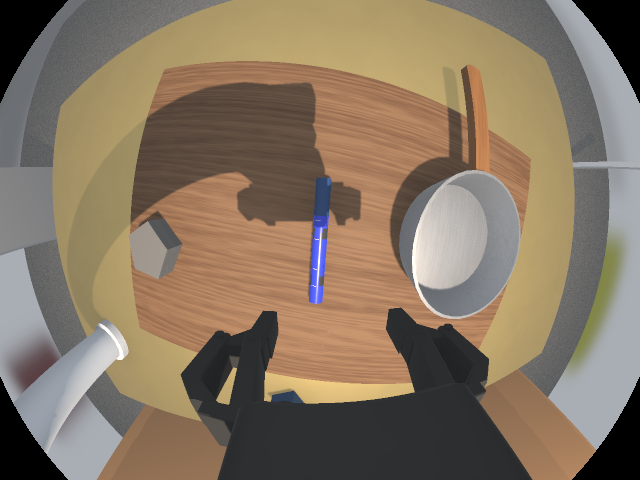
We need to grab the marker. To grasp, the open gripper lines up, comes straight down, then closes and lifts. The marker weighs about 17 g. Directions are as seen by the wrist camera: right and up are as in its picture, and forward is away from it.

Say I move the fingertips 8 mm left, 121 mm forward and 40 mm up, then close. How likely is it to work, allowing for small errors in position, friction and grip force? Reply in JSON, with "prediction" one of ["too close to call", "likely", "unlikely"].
{"prediction": "too close to call"}

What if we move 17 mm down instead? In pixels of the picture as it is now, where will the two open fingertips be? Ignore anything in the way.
(278, 348) and (384, 344)

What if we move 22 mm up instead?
(276, 283) and (389, 281)
